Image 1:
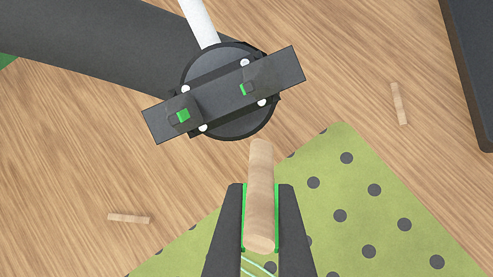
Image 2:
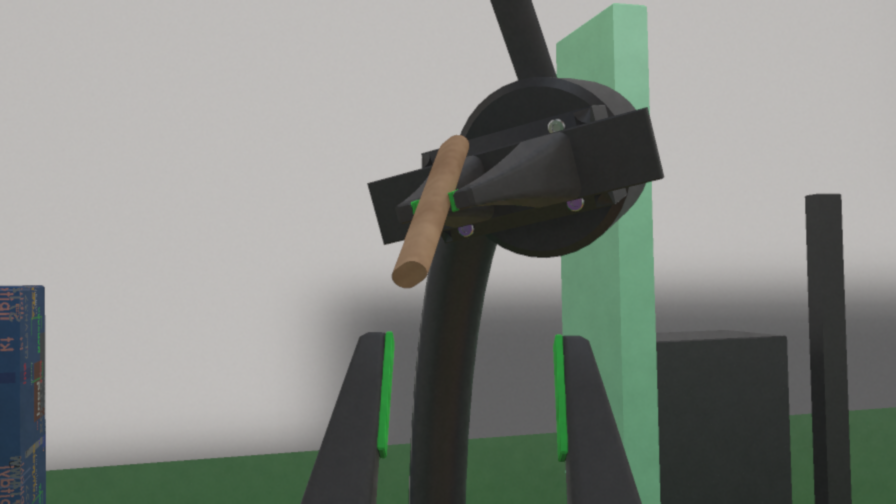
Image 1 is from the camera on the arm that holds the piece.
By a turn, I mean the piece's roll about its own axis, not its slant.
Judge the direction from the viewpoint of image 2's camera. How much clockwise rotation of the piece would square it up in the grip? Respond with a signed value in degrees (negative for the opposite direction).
+22.8
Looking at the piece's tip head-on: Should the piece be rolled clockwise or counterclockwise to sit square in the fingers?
Clockwise
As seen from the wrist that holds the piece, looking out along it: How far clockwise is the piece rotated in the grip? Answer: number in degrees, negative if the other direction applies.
+22.8
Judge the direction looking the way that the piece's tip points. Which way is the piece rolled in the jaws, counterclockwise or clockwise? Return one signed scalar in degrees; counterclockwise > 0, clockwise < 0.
-22.8
